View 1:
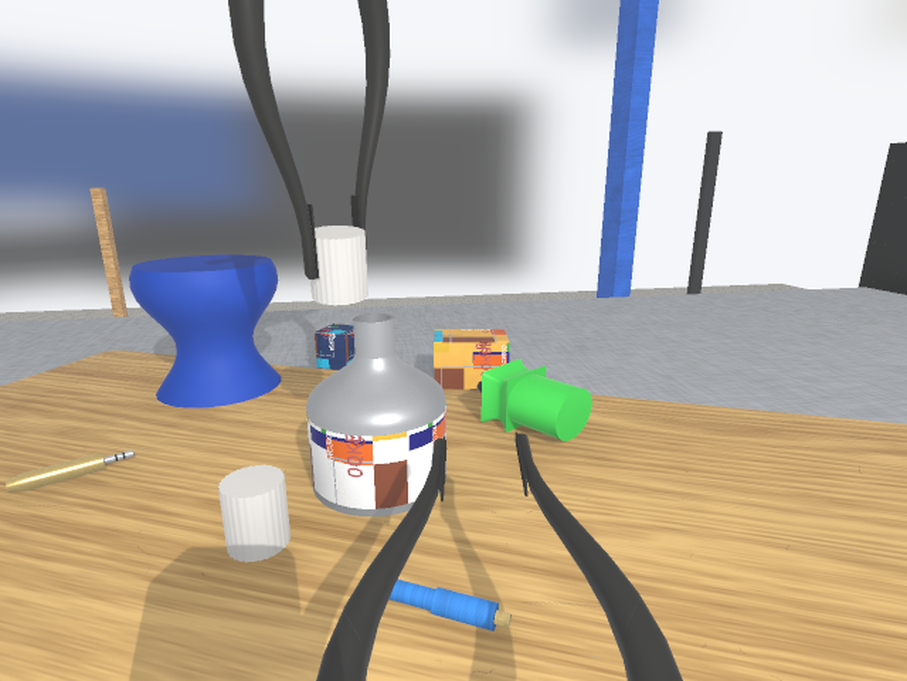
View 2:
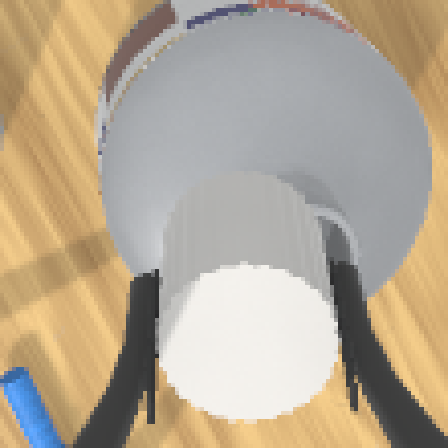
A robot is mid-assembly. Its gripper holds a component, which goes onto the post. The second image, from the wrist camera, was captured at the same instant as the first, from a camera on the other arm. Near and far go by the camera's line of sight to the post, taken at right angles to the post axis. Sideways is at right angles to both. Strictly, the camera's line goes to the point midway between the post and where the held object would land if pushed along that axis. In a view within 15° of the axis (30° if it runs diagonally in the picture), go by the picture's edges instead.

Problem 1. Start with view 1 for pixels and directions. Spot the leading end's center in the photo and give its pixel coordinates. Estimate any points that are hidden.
x=340, y=295
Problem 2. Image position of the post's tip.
x=373, y=317
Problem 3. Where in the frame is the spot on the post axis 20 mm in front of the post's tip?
x=372, y=275
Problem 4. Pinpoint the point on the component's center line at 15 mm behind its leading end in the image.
x=337, y=263
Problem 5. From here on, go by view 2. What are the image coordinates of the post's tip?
x=305, y=258
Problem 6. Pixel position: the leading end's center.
x=242, y=242
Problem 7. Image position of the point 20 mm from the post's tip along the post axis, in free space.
x=329, y=308
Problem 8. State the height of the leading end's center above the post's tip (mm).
11.4
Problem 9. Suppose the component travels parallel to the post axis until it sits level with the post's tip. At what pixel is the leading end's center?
x=232, y=216
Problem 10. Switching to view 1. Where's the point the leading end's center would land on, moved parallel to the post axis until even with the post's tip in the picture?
x=341, y=319
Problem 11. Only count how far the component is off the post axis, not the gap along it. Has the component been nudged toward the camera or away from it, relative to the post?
Toward it
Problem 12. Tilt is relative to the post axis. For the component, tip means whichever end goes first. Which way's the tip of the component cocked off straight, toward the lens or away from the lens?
Away
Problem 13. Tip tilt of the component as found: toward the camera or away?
As found, the tip is tilted 9° away from the camera.
